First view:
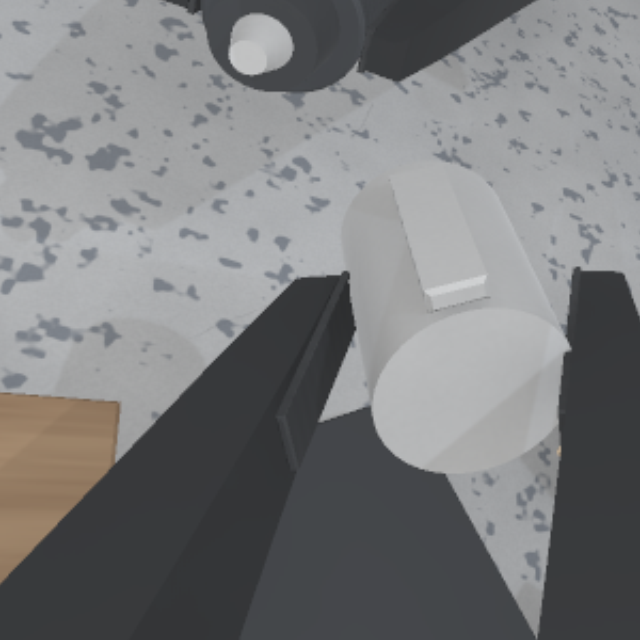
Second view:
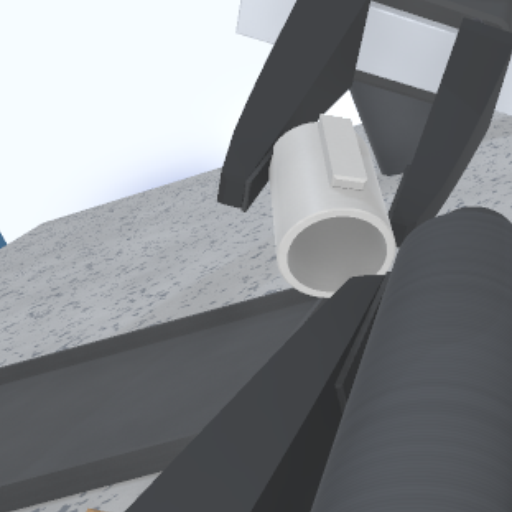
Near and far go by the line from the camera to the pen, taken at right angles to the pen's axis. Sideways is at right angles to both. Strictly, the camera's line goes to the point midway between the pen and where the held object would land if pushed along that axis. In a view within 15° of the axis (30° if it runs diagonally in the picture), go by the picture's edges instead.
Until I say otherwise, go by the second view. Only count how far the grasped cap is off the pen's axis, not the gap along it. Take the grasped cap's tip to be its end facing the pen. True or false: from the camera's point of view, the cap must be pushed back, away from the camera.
False
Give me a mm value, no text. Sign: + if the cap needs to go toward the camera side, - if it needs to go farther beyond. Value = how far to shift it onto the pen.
19
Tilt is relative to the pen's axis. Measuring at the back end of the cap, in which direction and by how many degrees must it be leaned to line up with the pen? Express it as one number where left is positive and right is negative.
-20°
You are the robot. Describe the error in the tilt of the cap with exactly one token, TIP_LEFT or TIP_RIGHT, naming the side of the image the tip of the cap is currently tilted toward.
TIP_RIGHT
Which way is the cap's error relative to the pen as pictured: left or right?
Left
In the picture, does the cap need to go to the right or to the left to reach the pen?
It needs to go to the right.
